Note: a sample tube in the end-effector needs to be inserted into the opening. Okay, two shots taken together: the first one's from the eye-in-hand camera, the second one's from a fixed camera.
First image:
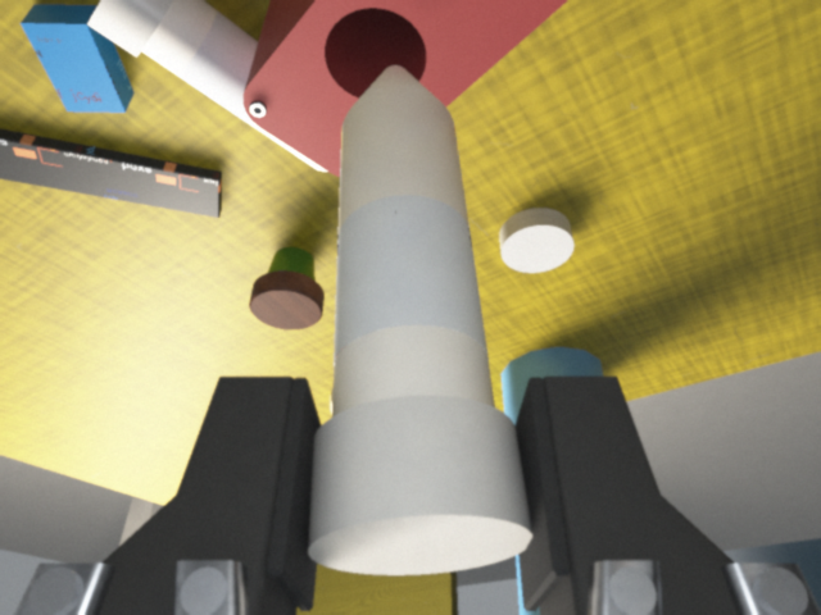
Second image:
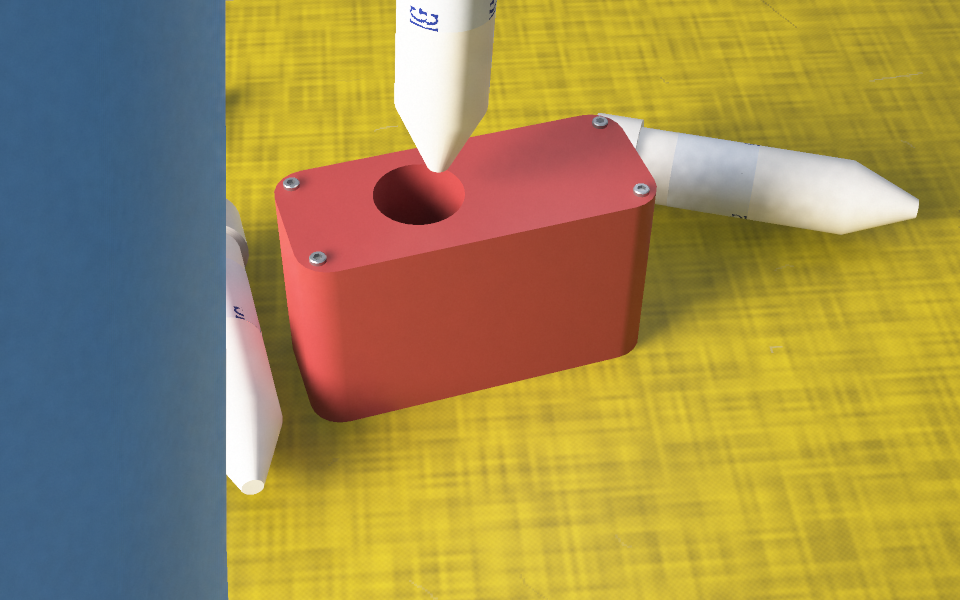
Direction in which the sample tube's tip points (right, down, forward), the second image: [-0.06, 0.68, 0.73]
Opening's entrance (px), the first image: (375, 58)
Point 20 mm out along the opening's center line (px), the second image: (417, 136)
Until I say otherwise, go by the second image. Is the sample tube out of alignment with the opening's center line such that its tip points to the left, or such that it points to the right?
Left
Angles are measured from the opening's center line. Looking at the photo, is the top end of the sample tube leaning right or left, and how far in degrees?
Right, 3°
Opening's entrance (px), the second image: (418, 193)
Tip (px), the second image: (438, 164)
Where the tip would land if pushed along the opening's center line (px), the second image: (438, 195)
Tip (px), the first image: (395, 77)
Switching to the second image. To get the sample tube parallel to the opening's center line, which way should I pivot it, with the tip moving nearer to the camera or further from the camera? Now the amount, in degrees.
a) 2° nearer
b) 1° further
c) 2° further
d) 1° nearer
a
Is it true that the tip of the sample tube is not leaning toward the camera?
Yes
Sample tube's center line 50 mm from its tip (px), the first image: (404, 235)
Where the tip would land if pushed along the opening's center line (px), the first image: (396, 50)
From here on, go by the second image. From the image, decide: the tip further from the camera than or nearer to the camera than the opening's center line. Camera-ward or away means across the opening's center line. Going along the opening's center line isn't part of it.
Nearer
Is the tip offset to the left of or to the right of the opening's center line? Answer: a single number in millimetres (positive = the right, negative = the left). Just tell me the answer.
5.4
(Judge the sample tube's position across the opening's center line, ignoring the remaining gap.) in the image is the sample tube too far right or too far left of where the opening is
too far right
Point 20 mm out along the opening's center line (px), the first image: (372, 107)
